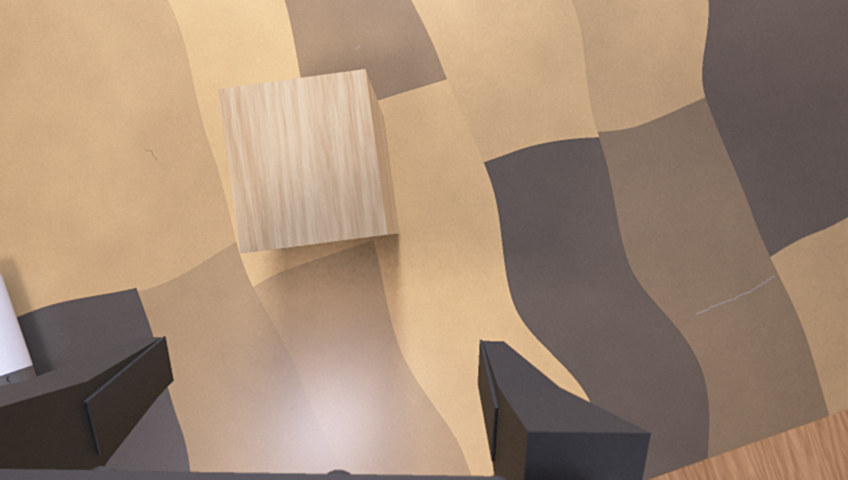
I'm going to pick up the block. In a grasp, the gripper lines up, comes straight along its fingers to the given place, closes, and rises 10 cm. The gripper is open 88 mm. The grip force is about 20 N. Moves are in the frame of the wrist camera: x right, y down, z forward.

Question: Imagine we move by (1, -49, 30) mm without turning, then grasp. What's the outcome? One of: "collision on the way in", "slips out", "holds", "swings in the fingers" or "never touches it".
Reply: holds

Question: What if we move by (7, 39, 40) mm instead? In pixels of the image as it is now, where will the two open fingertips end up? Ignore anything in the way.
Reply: (253, 432) and (484, 435)
